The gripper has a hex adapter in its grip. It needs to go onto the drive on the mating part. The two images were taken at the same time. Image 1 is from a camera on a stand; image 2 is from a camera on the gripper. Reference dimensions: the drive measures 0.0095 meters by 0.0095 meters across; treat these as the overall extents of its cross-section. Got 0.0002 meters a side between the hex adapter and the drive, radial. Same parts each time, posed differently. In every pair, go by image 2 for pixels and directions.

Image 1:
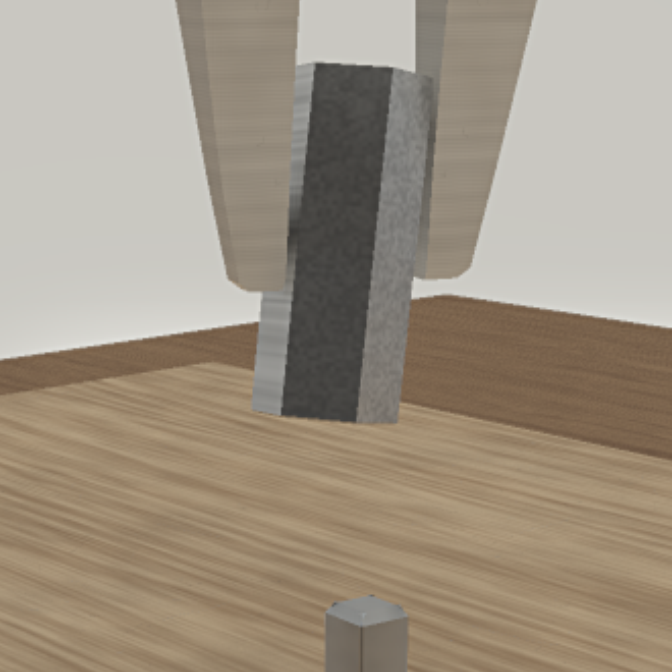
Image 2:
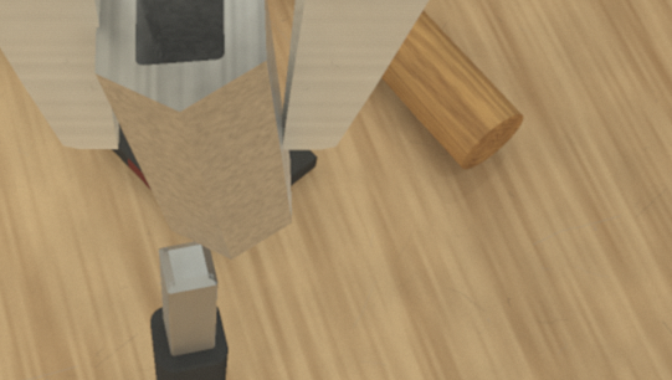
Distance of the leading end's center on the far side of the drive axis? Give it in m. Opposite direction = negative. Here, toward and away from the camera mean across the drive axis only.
-0.0017
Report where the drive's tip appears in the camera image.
(188, 262)
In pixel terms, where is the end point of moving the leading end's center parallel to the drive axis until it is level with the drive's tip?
(225, 271)
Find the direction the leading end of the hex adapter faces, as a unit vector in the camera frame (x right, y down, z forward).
[0.12, 0.30, 0.95]

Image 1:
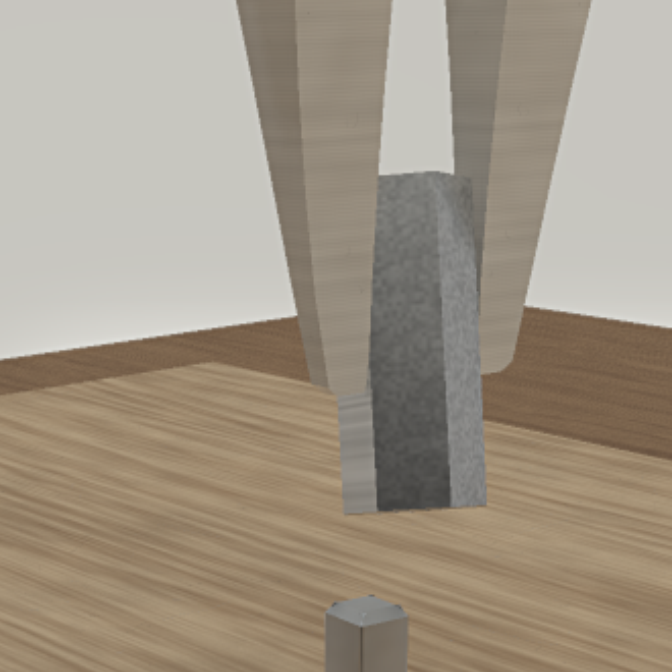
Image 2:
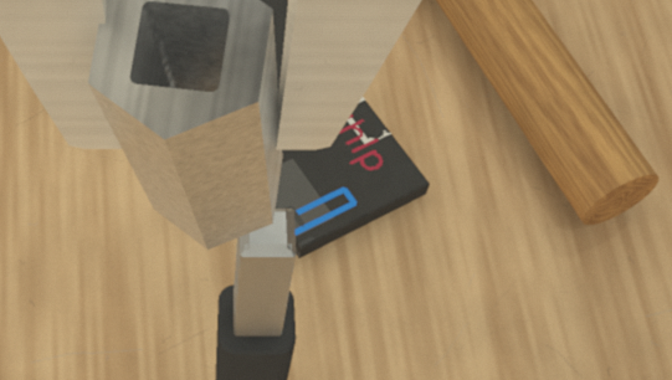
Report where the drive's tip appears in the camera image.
(267, 227)
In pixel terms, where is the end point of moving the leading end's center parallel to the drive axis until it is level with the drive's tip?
(216, 225)
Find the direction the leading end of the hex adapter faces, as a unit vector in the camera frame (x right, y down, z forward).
[0.08, 0.21, 0.97]

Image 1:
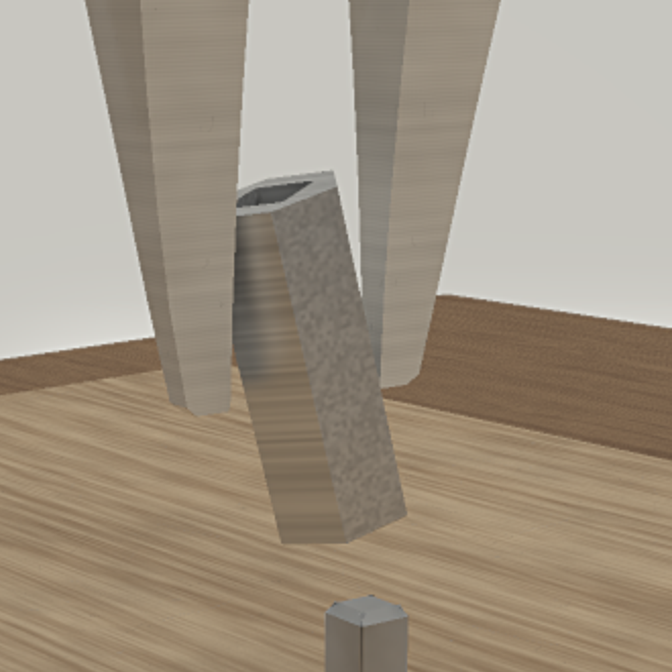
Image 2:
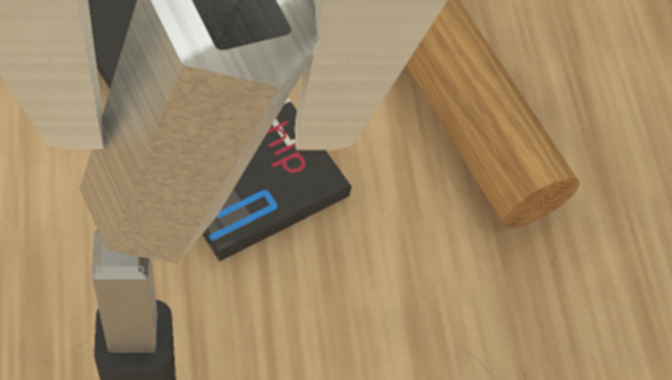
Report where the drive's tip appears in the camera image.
(120, 249)
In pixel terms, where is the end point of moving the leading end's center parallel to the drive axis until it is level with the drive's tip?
(152, 246)
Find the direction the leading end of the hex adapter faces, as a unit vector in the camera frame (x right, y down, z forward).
[-0.27, 0.38, 0.89]

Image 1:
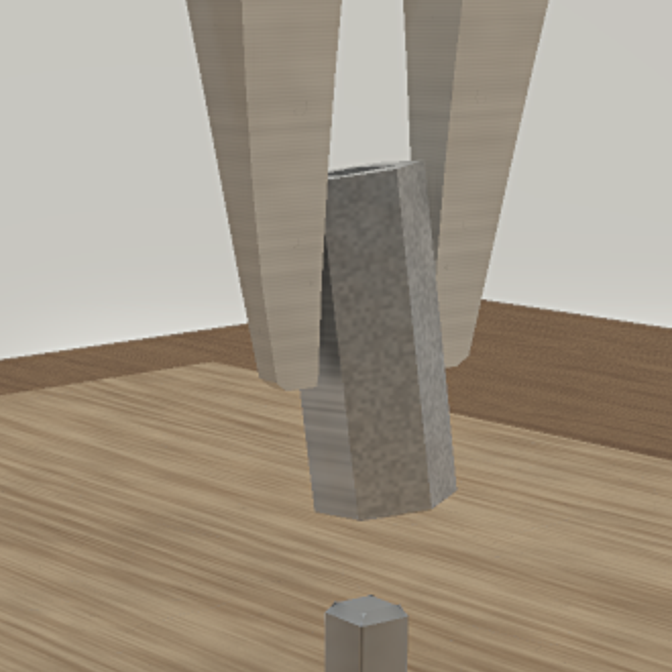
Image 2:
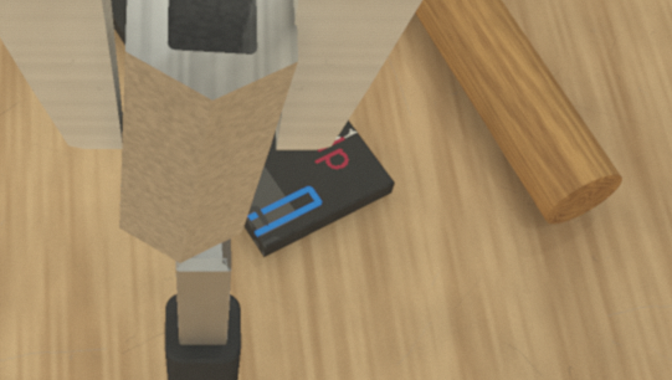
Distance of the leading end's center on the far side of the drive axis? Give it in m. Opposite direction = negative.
-0.0003
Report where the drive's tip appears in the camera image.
(203, 242)
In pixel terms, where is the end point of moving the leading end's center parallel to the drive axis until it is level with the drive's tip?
(182, 244)
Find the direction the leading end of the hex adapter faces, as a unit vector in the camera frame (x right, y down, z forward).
[-0.11, 0.34, 0.94]

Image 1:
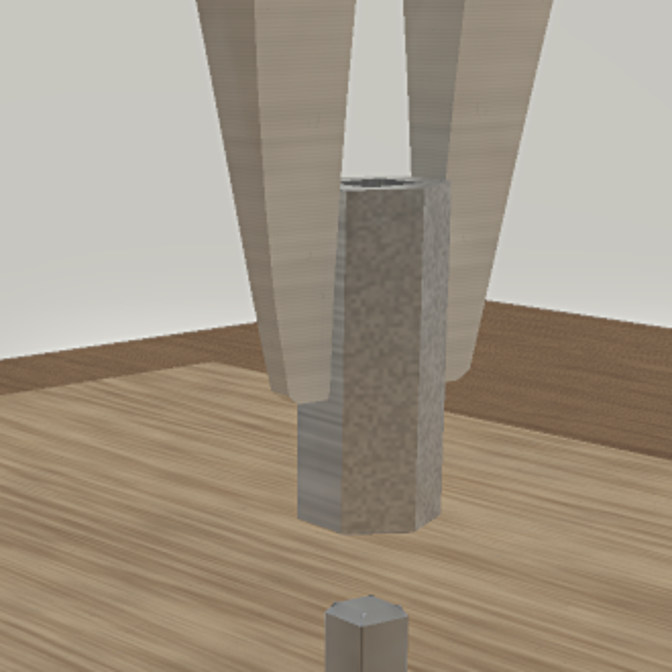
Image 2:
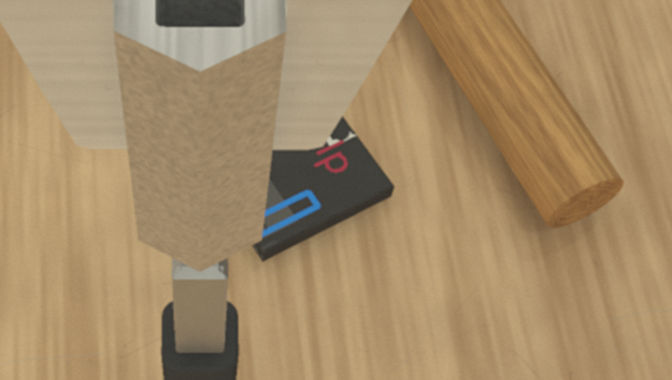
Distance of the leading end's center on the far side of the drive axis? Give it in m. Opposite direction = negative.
0.0000
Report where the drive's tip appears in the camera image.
(200, 249)
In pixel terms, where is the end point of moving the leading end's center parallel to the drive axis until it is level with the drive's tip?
(200, 249)
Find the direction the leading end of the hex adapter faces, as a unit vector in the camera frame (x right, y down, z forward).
[-0.02, 0.43, 0.90]
